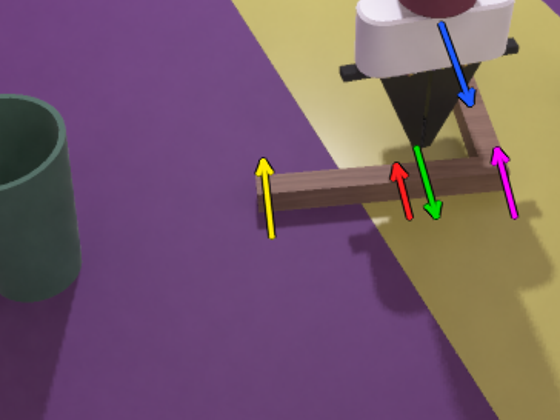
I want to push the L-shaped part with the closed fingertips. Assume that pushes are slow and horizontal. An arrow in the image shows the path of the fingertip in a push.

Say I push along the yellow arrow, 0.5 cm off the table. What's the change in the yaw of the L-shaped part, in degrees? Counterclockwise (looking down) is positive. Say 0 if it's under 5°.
-19
